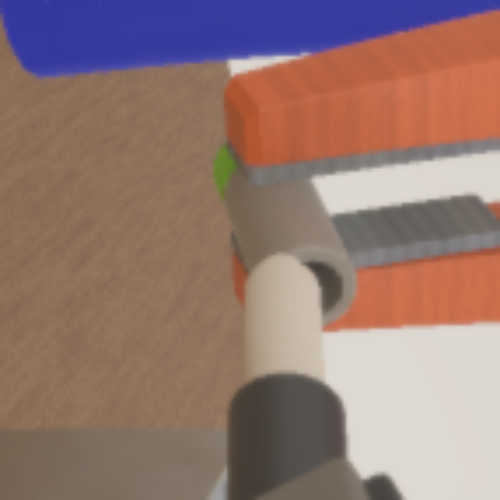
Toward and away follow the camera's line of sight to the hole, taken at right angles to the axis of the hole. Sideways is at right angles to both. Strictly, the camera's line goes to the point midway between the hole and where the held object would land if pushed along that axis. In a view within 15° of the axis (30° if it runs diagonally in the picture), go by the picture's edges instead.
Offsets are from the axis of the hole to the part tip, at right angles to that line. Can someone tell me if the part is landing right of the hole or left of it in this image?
It's landing left of it.
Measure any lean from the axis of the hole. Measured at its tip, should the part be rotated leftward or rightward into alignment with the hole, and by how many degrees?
Leftward, 12°
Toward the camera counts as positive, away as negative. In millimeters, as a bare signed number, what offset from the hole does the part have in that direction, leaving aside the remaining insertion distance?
12
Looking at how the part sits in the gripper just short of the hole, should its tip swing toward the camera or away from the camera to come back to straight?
Its tip should swing 2° away from the camera.
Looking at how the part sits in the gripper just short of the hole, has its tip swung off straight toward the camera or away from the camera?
Its tip has swung 2° toward the camera.
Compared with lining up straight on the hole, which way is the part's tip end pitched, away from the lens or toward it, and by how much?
Toward the lens, 2°
